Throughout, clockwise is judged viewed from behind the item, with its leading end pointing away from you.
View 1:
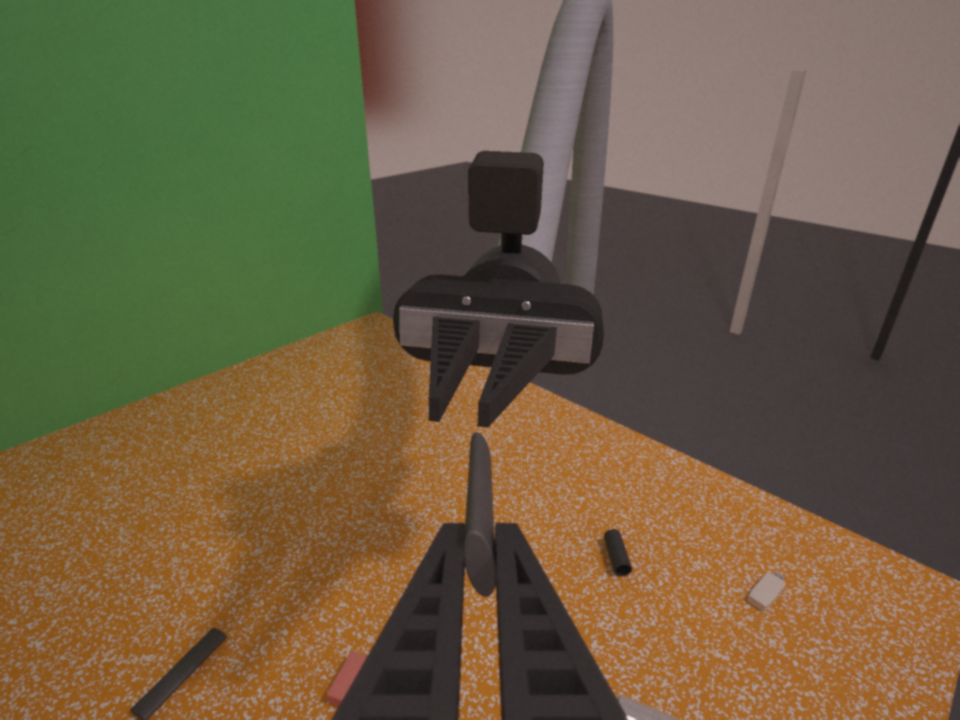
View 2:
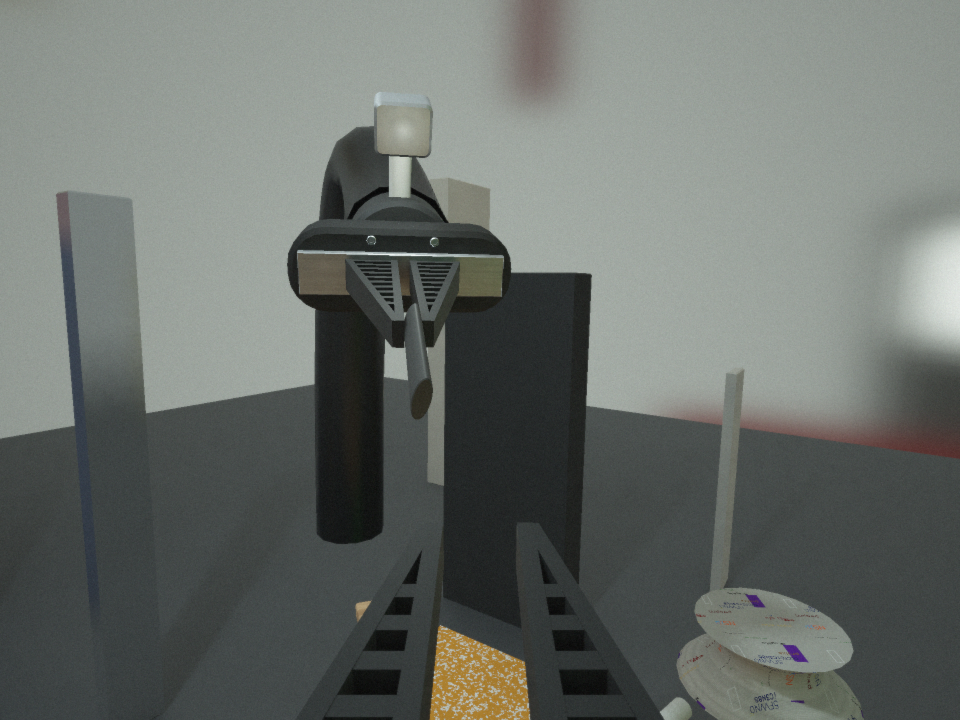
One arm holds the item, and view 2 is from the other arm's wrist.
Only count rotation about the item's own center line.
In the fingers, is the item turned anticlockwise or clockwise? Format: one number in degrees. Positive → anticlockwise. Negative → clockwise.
+11
